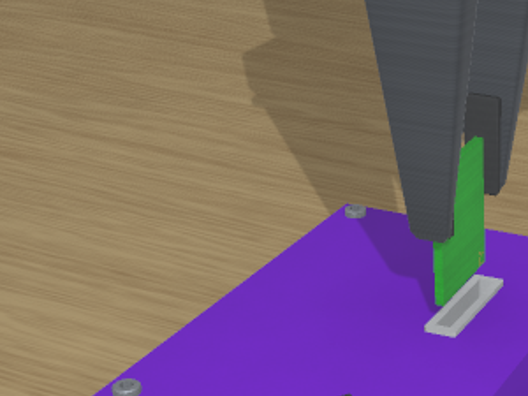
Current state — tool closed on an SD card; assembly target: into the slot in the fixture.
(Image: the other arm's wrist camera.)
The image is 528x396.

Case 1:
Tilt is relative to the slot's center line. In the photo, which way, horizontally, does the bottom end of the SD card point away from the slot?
Right

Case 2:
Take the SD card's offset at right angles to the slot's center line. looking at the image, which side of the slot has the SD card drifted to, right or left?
left

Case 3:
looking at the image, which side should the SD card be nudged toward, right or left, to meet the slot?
right
